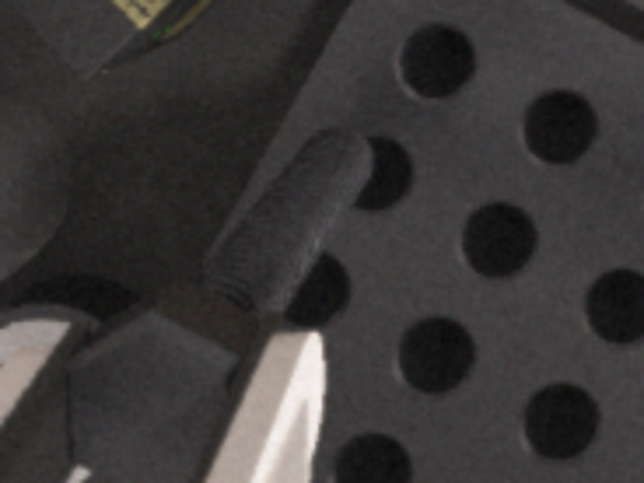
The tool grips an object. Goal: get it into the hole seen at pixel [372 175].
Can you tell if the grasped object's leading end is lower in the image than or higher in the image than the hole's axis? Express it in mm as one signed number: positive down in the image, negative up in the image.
-7.6
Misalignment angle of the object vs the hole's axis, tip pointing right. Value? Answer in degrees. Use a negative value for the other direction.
3.0
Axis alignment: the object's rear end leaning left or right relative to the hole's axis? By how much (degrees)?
left, 3.0 degrees
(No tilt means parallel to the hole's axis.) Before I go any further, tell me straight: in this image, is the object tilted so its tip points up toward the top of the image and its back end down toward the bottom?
Yes
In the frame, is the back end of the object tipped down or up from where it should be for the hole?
down
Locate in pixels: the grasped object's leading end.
(338, 159)
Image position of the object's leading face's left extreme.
(303, 159)
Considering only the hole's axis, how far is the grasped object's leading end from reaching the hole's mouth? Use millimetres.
17.1 mm
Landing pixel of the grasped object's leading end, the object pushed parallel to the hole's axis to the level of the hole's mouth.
(361, 132)
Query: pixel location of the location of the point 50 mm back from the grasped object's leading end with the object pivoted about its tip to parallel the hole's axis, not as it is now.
(239, 275)
